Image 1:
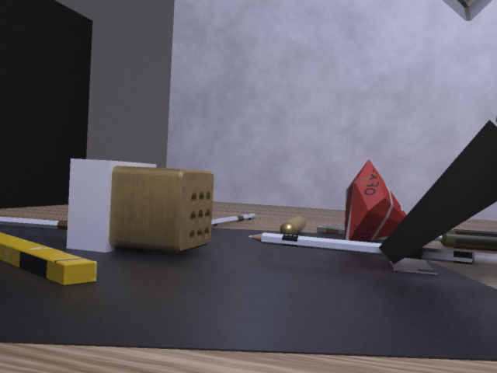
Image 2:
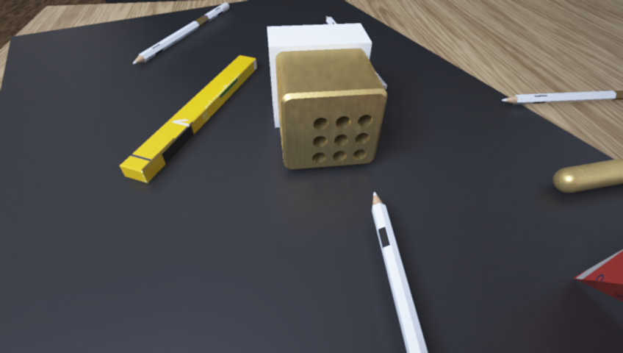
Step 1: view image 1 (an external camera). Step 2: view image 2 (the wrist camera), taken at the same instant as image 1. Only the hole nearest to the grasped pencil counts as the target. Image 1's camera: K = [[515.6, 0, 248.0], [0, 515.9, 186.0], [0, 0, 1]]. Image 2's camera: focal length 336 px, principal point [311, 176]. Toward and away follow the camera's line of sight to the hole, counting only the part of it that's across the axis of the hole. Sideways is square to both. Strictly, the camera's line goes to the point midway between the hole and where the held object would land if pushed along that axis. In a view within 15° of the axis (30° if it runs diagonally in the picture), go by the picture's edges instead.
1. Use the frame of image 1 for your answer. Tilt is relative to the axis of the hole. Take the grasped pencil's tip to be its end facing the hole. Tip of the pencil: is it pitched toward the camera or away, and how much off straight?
Away, 4°
